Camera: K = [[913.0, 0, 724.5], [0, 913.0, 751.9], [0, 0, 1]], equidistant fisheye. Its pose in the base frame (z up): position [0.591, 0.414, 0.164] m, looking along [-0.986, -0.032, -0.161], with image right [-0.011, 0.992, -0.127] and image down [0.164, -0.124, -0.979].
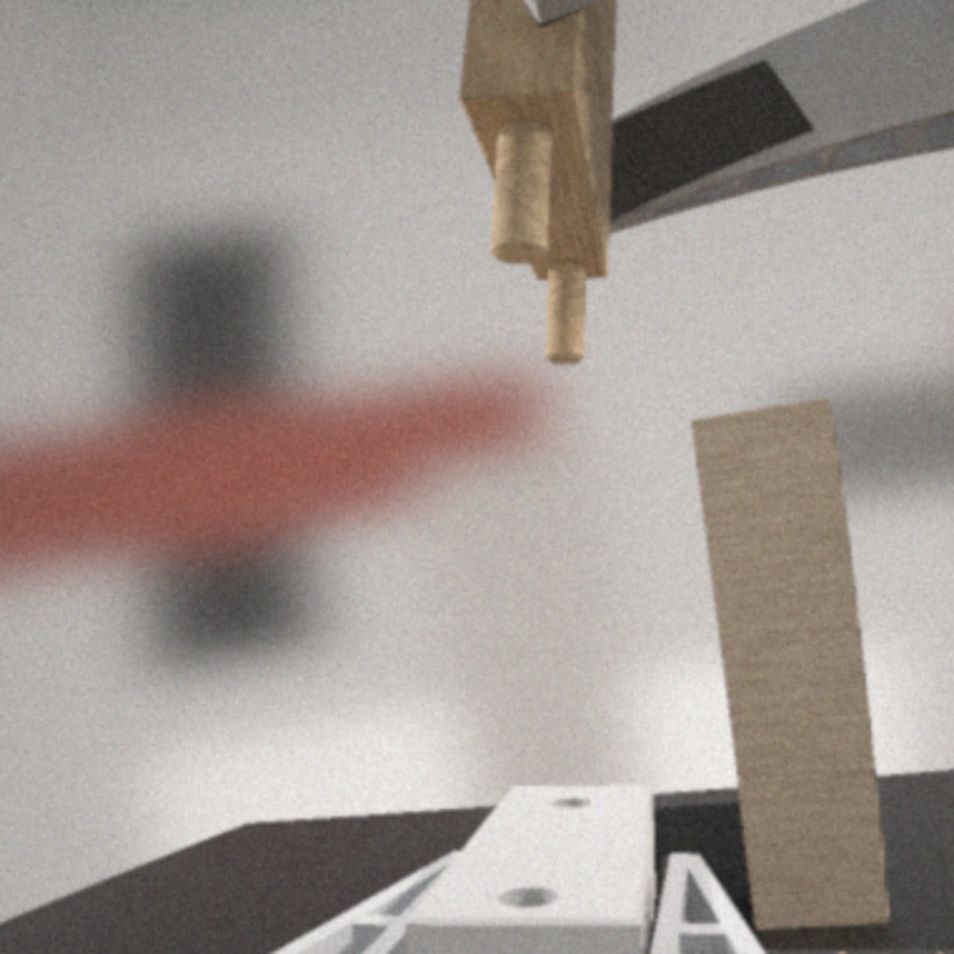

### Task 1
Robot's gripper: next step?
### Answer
It's lined up and straight, so slide it straight in.
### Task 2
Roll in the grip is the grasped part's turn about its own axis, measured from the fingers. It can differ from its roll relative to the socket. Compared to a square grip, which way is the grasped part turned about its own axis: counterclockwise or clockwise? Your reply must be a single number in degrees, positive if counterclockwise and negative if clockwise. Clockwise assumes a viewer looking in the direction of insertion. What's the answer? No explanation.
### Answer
0
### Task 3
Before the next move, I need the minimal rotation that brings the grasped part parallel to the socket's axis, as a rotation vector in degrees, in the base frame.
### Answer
[0, 0, 0]
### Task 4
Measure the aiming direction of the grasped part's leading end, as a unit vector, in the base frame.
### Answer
[-0.01, -0.12, -0.99]
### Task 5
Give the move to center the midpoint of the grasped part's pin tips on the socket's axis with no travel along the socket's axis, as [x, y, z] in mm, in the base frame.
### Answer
[0.0, 0.0, 0.0]
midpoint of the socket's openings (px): (553, 841)
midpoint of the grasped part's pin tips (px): (546, 318)
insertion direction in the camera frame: [0.00, 0.99, 0.17]
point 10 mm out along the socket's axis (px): (549, 764)
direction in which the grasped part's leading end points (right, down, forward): [0.00, 0.99, 0.17]
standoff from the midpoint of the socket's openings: 66 mm
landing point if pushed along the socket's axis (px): (553, 841)
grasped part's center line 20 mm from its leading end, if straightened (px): (551, 178)
